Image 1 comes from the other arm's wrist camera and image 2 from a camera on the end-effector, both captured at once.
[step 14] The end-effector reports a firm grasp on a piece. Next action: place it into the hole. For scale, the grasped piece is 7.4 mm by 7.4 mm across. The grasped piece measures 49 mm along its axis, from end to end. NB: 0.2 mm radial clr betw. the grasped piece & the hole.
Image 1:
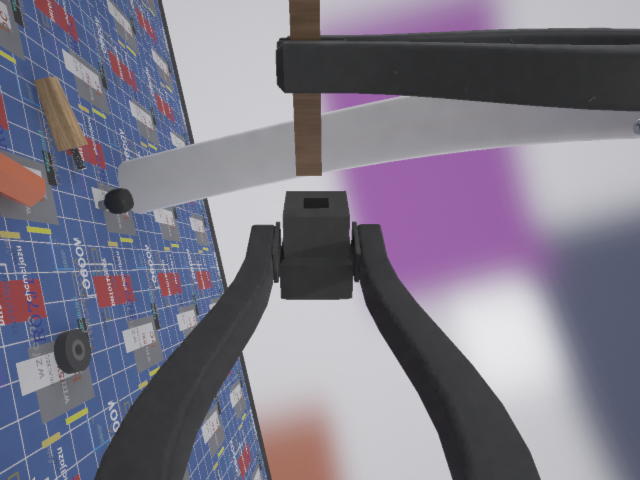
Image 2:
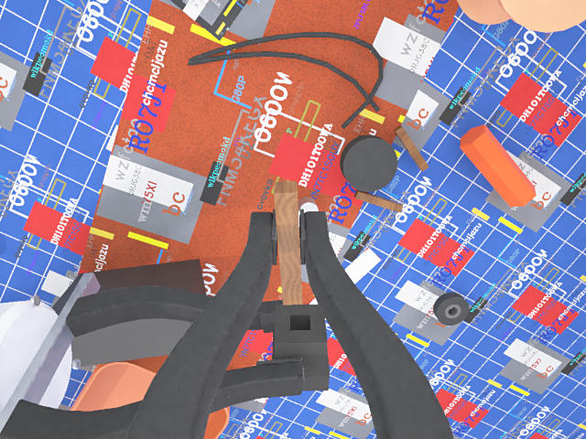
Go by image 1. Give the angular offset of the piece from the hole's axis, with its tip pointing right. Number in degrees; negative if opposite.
1
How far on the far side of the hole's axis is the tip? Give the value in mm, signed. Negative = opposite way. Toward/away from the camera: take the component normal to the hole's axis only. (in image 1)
-3
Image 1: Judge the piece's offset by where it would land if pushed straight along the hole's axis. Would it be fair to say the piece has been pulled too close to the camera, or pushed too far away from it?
pulled
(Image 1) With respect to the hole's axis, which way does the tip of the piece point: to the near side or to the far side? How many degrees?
far side, 3°
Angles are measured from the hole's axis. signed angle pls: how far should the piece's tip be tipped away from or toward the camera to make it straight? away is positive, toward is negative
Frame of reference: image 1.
-3°
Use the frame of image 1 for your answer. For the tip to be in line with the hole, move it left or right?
right
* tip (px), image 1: (309, 171)
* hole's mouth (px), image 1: (316, 203)
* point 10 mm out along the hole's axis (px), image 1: (316, 172)
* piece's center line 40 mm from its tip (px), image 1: (305, 22)
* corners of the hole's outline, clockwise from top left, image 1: (303, 198), (328, 197), (329, 208), (303, 208)
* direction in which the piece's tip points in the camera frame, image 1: [0.01, 0.86, 0.52]
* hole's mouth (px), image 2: (300, 322)
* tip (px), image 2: (292, 297)
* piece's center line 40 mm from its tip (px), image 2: (287, 209)
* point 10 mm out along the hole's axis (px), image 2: (300, 304)
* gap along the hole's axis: 12 mm
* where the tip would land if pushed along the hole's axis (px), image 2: (292, 318)
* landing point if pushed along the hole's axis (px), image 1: (309, 206)
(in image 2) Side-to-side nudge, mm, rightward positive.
3 mm
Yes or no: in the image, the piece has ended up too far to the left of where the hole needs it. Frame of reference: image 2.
Yes
